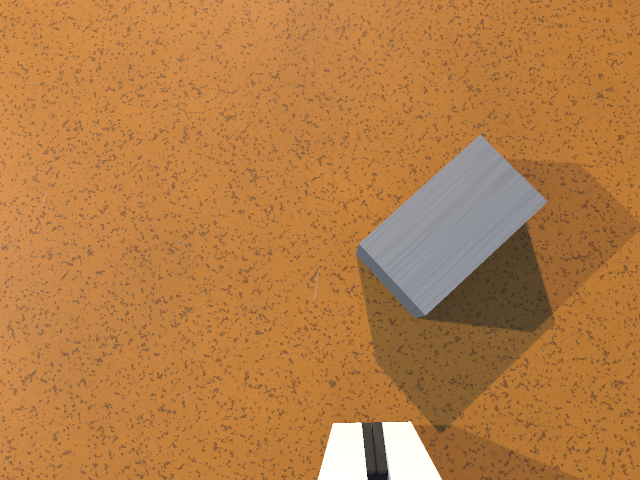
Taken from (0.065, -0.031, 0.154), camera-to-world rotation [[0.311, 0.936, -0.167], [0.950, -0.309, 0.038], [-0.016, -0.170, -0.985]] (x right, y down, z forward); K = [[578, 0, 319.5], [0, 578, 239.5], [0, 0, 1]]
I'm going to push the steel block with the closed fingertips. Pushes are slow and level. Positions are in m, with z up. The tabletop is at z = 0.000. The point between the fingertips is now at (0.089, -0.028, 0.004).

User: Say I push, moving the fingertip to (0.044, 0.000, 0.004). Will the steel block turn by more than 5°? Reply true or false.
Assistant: true
